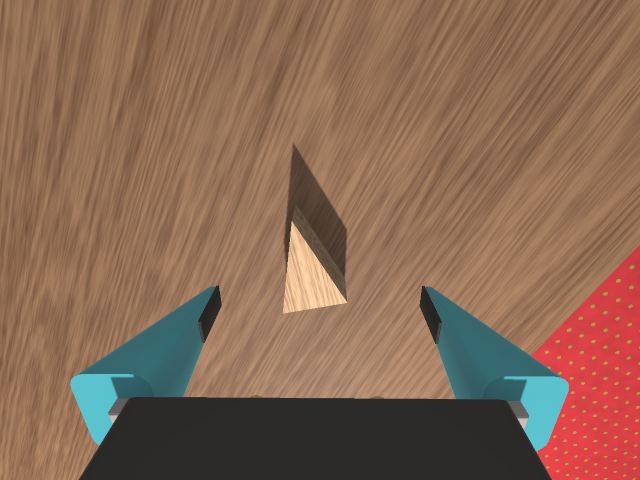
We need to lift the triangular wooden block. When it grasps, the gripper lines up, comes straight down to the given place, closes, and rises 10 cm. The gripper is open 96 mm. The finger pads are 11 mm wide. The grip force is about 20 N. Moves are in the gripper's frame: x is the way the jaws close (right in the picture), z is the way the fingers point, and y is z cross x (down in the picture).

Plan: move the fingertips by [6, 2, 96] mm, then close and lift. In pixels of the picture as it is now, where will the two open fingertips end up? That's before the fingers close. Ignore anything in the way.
[264, 223] and [395, 223]

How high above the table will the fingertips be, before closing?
11 mm

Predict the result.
It's held firmly, and lifts cleanly.

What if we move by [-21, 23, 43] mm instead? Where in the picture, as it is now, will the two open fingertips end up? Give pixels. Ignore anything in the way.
[211, 286] and [365, 287]

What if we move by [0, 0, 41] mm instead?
[239, 256] and [403, 256]

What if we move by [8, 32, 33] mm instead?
[255, 308] and [414, 309]

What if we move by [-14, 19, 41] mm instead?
[219, 283] and [376, 283]

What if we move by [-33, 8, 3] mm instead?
[158, 306] and [350, 306]

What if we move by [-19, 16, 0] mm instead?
[187, 322] and [379, 323]

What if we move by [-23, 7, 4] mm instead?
[178, 301] and [369, 302]

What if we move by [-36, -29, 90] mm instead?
[198, 184] and [339, 184]
